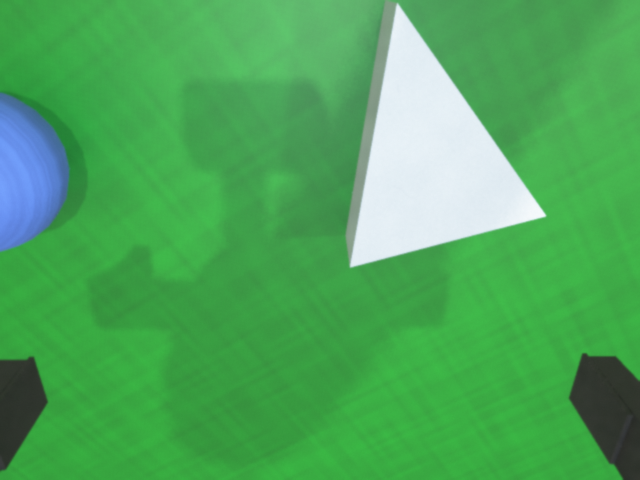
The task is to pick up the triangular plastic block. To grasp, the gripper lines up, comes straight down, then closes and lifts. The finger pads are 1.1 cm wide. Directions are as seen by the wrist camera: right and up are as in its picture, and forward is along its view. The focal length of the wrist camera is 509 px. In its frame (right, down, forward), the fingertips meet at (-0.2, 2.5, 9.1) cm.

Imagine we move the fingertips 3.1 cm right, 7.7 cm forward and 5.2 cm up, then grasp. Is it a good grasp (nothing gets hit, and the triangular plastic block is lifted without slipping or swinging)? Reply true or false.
true

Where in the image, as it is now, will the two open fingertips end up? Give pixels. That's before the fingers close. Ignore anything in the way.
(263, 157) and (551, 157)
